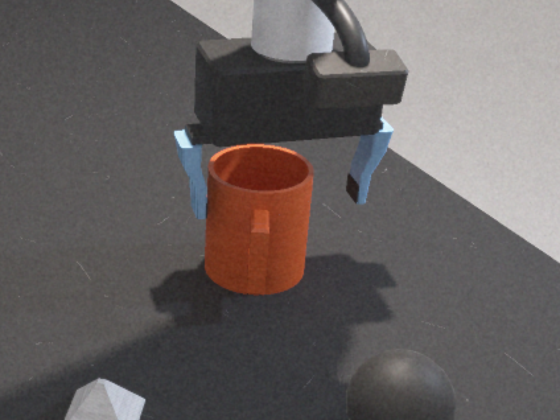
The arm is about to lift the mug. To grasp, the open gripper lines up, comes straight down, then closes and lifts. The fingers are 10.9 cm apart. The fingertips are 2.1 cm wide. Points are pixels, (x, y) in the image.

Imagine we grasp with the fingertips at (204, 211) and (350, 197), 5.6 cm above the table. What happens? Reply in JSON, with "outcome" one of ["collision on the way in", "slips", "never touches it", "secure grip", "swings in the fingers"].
{"outcome": "secure grip"}
